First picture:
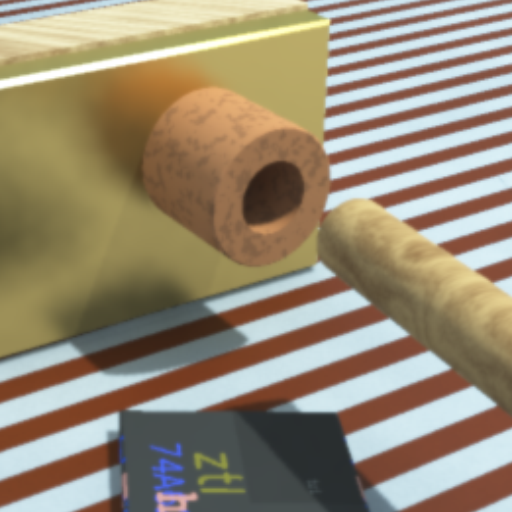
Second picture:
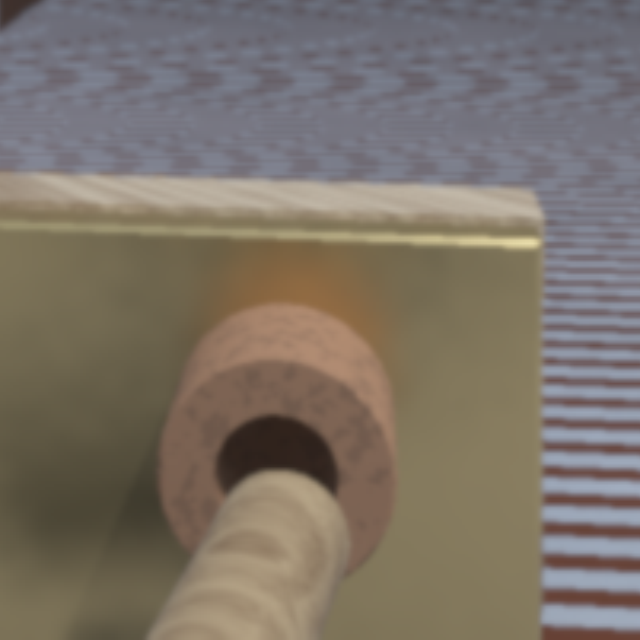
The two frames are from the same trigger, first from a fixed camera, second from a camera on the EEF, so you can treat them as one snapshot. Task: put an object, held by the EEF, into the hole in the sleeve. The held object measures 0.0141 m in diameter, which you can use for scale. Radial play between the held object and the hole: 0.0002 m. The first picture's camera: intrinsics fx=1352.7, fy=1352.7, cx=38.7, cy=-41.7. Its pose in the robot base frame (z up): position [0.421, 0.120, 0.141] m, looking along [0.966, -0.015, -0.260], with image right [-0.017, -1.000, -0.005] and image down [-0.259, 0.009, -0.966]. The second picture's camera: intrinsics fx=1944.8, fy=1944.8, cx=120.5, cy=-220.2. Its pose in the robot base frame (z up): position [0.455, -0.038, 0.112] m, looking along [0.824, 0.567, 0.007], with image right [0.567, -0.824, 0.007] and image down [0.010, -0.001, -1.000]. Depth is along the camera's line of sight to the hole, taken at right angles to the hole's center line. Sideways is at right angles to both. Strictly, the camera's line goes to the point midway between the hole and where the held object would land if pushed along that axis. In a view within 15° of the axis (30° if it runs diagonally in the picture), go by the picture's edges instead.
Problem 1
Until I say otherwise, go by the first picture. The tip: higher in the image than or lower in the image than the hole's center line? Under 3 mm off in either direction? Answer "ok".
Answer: ok
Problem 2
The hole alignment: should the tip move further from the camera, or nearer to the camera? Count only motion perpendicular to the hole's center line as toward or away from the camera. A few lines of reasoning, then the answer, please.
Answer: The first picture: tip at (351, 235), hole at (273, 197)
The second picture: tip at (282, 538), hole at (276, 476)
Let g be the gap along the axis, d the offset away from the first picture's camera, and s the offset downward in the first picture
s ≈ -1.3 mm
In the first picture it looks 14.5 mm out along the axis: 0.71 g + 0.71 d = 14.5
In the second picture it looks 1.5 mm across the axis (right is positive): 0.87 d - 0.48 s = 1.5
Solving: g = 19.4 mm, d = 1.0 mm
Answer: nearer
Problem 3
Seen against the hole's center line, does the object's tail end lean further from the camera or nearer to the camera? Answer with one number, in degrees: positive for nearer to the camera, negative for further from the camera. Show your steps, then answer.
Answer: Tip at (351, 235)
30 mm back along its center line: (463, 318)
If it were straight, that would be at (482, 313)
The difference has a component of 13.2 px nearer to the camera
At about 4.16 px/mm, that's 13.2 / 4.16 = 3.2 mm
Its tail end leans asin(3.2 / 30) = 6° that way, so its tip points further from the camera
Answer: 6
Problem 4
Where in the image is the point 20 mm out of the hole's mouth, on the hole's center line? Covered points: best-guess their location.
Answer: (345, 241)
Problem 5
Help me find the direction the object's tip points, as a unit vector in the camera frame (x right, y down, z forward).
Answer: [-0.36, -0.24, 0.90]
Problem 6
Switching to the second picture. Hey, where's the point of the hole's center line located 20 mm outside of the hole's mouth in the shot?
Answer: (267, 543)
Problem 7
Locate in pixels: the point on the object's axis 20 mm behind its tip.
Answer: (247, 615)
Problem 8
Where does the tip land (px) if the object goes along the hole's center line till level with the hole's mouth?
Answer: (289, 473)
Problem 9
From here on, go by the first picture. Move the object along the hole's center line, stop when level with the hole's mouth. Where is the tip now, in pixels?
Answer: (280, 193)
